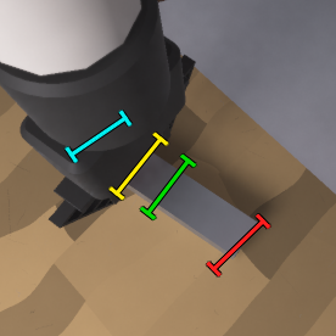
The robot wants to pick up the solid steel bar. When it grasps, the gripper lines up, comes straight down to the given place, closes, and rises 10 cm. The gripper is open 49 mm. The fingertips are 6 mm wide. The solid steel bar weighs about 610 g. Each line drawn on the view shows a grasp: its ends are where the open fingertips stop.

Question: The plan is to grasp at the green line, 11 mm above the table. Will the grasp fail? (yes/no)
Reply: no
